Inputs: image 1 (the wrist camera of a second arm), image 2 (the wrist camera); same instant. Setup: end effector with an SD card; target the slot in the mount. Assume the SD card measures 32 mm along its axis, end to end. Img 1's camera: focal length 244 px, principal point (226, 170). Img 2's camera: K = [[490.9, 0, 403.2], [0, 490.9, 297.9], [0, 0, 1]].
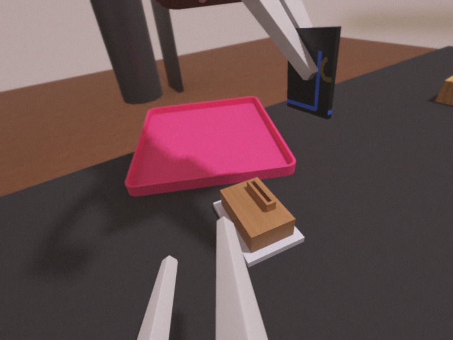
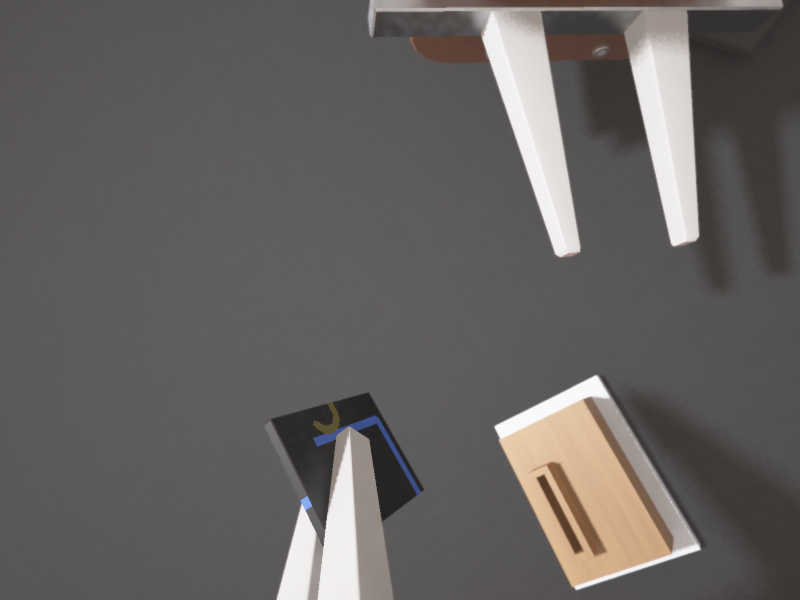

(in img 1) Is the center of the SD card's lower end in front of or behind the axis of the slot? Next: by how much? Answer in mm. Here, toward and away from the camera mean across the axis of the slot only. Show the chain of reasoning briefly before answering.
Img 1: leading end at (307, 111), slot at (260, 190)
Img 2: leading end at (392, 441), slot at (559, 513)
Let g be the gap along the axis, d the offset away from img 1's camera, and s the offset to the right in img 1
s ≈ 22.0 mm
In img 1 it looks 34.7 mm out along the axis: 0.74 g + 0.67 d - 0.06 s = 34.7
In img 2 it looks -33.8 mm across the axis (right is positive): 0.52 d - 0.85 s = -33.8
Solving: g = 75.0 mm, d = -29.0 mm
Answer: 29.0 mm in front
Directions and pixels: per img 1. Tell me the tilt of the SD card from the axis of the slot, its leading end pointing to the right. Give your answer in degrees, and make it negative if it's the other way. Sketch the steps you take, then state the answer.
Leading end at (307, 111)
30 mm back along its center line: (311, 33)
If it were straight, that would be at (317, 34)
The difference has a component of 5.1 px to the left
At about 2.87 px/mm, that's 5.1 / 2.87 = 1.8 mm
Its tail end leans asin(1.8 / 30) = 3° that way, so its leading end points to the right
Answer: 3
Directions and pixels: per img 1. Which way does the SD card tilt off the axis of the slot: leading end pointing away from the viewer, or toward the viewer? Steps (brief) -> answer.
Leading end at (307, 111)
30 mm back along its center line: (311, 33)
If it were straight, that would be at (317, 34)
The difference has a component of 1.2 px away from the viewer
At about 0.52 px/mm, that's 1.2 / 0.52 = 2.3 mm
Its tail end leans asin(2.3 / 30) = 4° that way, so its leading end points toward the viewer
Answer: toward
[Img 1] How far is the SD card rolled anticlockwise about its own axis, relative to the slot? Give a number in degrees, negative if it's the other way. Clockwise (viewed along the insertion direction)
5
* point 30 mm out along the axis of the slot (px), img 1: (261, 156)
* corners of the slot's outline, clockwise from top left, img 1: (250, 181), (254, 180), (271, 200), (268, 202)
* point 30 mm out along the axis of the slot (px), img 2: (533, 543)
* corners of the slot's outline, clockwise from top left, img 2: (536, 477), (544, 474), (583, 551), (575, 554)
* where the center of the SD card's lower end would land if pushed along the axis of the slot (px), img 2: (503, 411)
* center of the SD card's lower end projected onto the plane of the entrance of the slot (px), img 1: (292, 224)
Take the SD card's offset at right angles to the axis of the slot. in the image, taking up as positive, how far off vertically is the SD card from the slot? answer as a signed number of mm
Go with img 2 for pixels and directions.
+31.5 mm
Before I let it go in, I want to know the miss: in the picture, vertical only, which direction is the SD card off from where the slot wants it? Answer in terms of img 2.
Up
